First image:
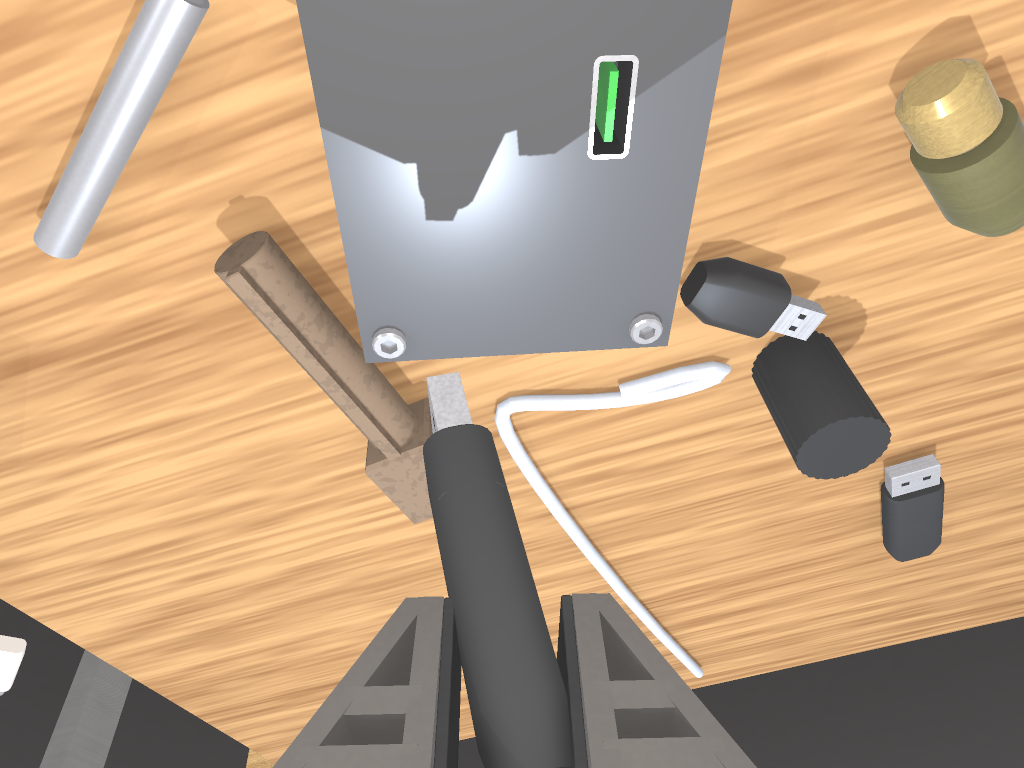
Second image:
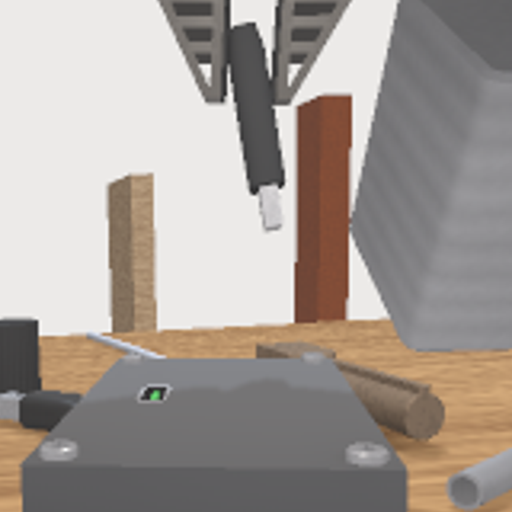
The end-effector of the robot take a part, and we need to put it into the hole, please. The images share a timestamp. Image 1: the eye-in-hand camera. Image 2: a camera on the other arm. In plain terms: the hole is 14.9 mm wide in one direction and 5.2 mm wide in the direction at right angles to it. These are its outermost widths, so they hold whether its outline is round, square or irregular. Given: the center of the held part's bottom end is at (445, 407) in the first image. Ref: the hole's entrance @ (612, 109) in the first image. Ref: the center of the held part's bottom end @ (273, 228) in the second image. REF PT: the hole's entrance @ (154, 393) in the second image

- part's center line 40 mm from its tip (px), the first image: (512, 689)
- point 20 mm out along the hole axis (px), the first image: (639, 166)
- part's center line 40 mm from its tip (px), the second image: (248, 71)
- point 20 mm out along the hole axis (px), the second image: (152, 309)
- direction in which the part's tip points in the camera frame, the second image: [0.17, 0.98, 0.08]
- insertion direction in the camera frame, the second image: [0.03, 0.98, 0.18]
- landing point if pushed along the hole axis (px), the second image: (273, 372)
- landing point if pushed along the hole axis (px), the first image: (443, 262)

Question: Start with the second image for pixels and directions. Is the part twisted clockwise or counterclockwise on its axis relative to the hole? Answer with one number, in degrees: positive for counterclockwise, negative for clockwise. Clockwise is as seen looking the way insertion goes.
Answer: 0

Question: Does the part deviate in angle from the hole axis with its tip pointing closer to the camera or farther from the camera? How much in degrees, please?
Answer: closer, 5 degrees

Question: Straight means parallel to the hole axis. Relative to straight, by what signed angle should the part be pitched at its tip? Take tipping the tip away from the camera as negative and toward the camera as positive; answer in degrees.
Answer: -5°

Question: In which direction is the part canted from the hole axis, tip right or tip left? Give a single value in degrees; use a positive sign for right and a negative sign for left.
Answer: 9

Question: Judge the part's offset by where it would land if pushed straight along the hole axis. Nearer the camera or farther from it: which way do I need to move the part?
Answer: Nearer the camera.

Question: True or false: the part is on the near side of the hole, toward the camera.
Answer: False

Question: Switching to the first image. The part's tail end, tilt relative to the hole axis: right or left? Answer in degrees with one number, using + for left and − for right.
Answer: -8

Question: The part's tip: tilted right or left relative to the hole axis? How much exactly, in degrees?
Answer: left, 8 degrees

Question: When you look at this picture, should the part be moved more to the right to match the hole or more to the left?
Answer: right
